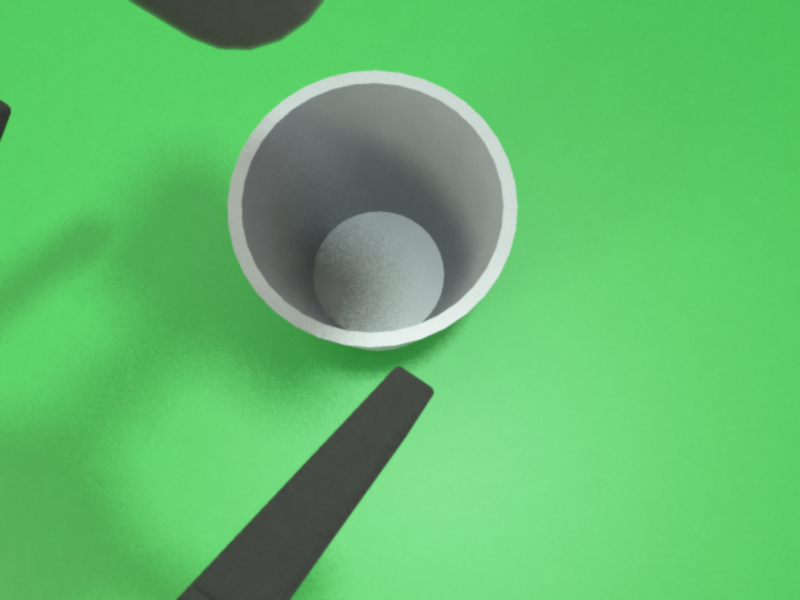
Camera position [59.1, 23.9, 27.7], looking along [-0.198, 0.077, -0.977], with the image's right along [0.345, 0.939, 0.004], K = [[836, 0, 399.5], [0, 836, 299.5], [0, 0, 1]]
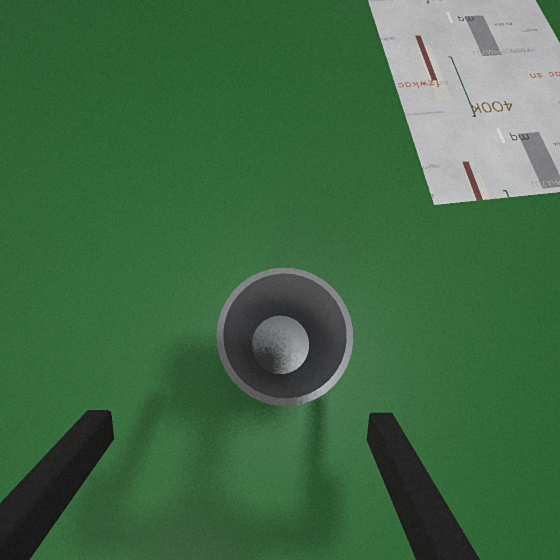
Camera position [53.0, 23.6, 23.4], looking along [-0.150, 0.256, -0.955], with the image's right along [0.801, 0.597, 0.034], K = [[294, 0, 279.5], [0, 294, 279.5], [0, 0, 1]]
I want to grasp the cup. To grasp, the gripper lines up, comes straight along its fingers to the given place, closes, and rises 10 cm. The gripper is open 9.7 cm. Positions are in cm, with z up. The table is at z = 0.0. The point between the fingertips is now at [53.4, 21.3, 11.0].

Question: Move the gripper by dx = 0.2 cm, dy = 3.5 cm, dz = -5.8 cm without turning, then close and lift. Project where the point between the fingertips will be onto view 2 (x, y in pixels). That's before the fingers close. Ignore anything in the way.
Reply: [289, 360]

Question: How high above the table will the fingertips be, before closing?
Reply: 5.2 cm

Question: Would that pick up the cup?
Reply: Yes.

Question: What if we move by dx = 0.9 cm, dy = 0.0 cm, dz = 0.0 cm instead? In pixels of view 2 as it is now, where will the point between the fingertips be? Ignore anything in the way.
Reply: [260, 441]

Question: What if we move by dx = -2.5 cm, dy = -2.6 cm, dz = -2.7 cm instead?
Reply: [169, 429]

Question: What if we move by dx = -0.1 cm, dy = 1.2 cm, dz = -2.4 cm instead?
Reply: [260, 392]

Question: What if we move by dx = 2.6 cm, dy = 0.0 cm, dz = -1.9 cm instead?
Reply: [292, 456]

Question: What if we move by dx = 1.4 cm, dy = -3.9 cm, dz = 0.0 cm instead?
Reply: [201, 553]

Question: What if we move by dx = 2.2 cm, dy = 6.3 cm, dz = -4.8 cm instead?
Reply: [348, 339]

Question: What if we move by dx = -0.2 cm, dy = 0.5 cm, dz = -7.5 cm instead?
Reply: [254, 396]

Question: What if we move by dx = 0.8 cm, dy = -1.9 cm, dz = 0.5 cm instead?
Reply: [223, 492]
